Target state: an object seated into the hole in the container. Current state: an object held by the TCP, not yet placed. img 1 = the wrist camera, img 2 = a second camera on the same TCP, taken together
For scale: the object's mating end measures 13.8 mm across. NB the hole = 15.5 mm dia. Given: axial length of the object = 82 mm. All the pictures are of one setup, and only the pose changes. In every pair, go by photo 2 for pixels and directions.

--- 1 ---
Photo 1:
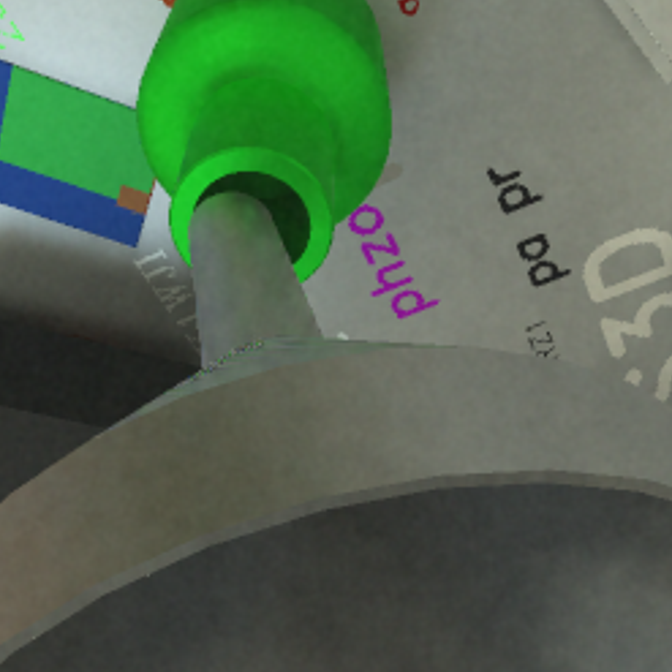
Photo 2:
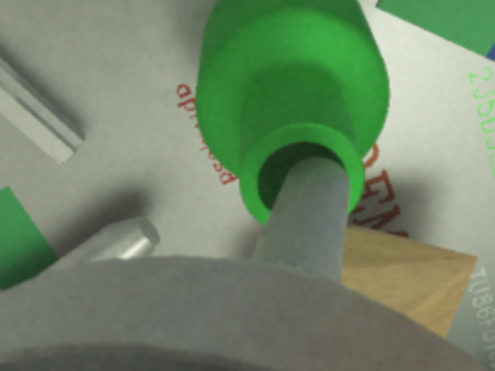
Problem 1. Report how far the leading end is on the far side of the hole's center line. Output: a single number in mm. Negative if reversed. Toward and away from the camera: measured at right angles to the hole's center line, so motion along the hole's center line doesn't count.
0.6

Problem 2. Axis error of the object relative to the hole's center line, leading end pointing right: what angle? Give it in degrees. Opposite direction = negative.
11
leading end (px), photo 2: [317, 187]
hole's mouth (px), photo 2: [301, 183]
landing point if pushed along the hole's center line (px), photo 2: [317, 183]
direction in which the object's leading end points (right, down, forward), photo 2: [0.23, -0.58, 0.78]

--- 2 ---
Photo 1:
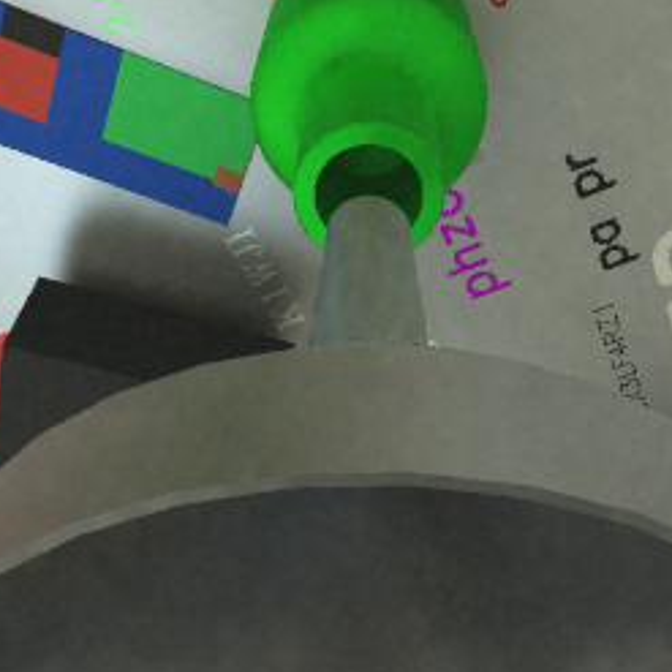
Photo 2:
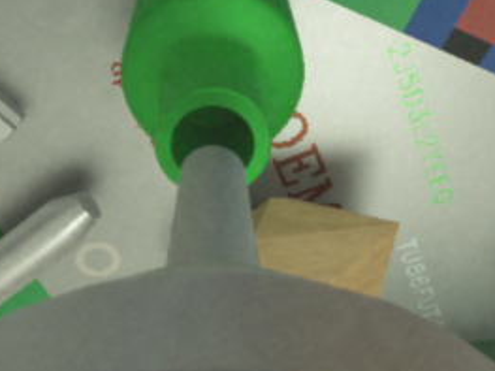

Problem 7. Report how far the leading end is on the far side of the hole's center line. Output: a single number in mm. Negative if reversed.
0.0

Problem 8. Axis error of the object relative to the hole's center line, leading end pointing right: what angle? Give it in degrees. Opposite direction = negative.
0
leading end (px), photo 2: [212, 175]
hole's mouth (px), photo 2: [212, 146]
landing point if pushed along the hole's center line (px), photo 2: [212, 146]
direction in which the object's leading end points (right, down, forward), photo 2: [0.00, -0.62, 0.79]

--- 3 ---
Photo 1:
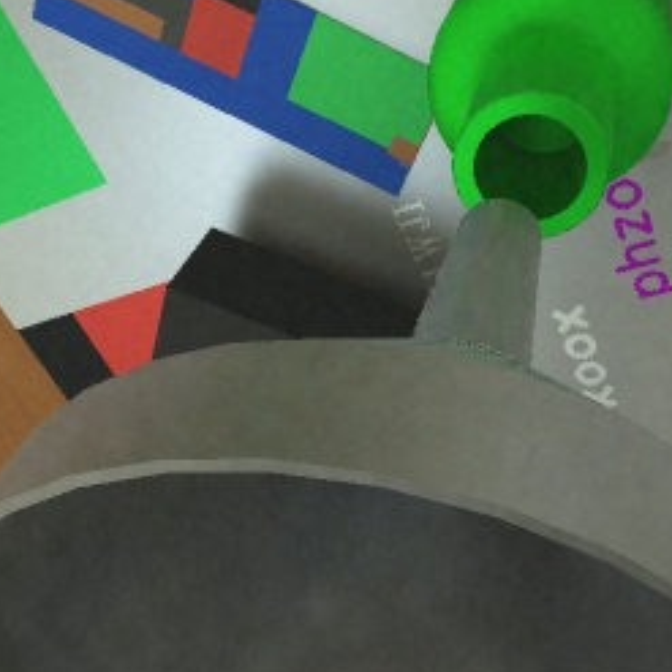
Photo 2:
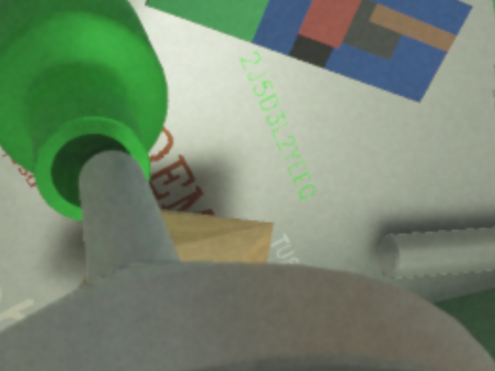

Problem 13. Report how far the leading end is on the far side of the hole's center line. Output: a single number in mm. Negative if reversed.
-4.1

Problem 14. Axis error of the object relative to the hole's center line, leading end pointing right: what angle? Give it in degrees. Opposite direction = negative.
0
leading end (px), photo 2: [112, 181]
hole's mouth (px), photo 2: [93, 172]
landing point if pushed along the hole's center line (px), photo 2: [104, 149]
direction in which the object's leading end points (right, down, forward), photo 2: [-0.22, -0.60, 0.77]

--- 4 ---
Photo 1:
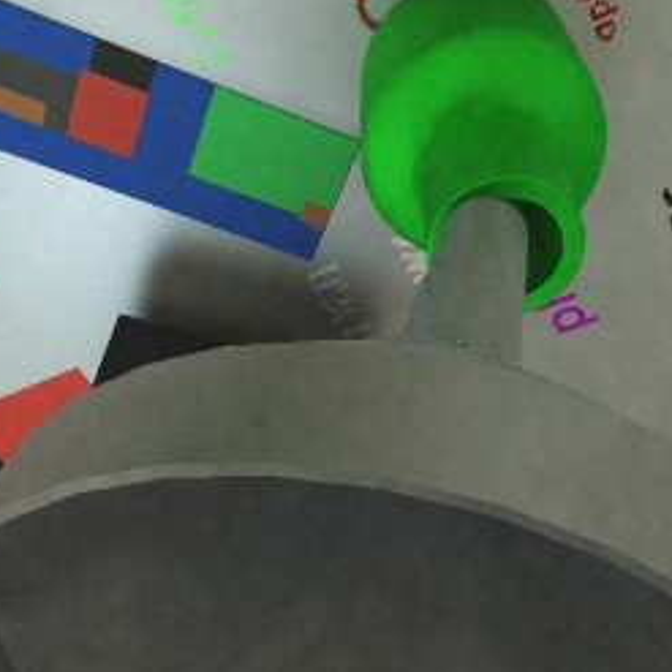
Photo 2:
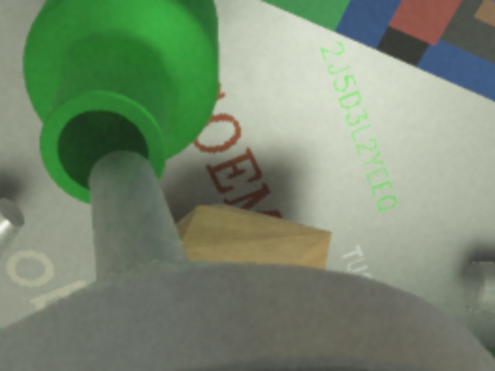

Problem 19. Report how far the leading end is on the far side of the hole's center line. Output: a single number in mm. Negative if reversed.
2.6

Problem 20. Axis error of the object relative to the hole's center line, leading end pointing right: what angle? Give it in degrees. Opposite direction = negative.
-11
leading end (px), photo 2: [122, 180]
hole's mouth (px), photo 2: [103, 153]
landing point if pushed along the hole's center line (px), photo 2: [124, 172]
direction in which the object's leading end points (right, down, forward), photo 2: [-0.20, -0.60, 0.77]

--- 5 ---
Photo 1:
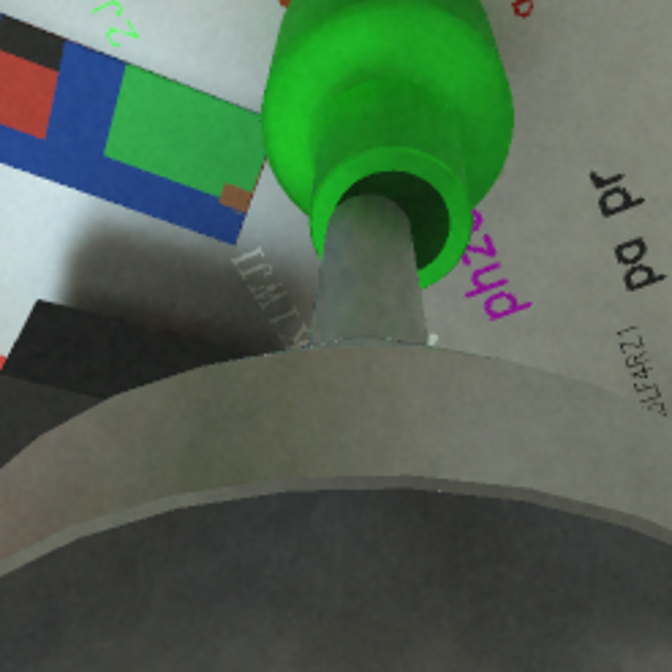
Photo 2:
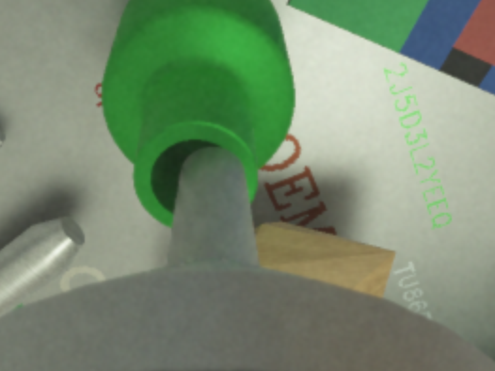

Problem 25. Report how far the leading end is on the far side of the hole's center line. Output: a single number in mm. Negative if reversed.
-1.0

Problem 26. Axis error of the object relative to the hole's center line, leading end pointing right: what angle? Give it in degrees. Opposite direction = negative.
0
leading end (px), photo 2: [212, 176]
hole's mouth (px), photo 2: [195, 181]
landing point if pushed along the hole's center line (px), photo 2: [212, 176]
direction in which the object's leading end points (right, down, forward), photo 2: [0.00, -0.62, 0.79]
